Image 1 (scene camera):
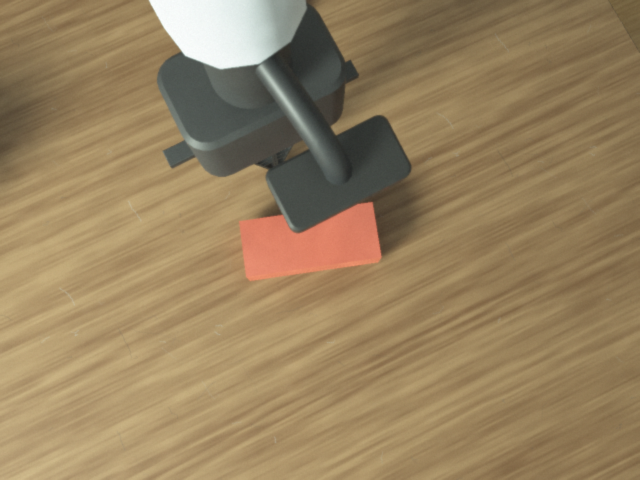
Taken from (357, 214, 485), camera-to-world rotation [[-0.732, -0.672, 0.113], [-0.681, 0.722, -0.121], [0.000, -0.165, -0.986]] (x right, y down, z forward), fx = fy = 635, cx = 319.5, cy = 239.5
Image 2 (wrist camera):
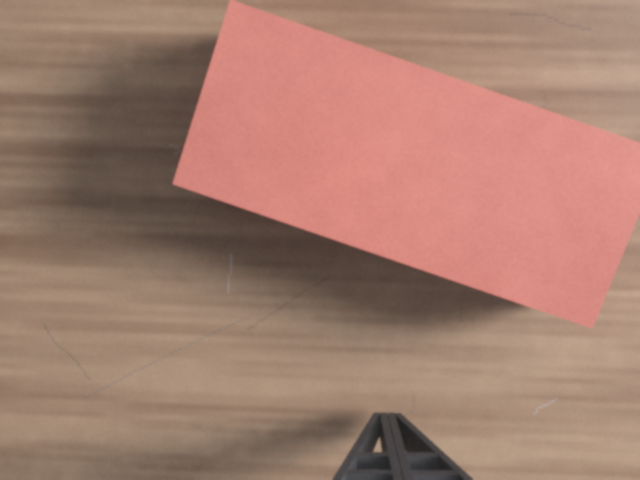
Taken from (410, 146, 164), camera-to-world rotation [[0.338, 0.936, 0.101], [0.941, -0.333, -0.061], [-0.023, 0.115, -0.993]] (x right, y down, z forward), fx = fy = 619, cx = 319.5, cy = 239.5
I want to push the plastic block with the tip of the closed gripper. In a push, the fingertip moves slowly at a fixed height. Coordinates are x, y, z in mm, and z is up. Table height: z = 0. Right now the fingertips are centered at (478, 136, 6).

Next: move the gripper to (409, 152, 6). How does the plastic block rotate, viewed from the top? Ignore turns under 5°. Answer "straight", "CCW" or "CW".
CW
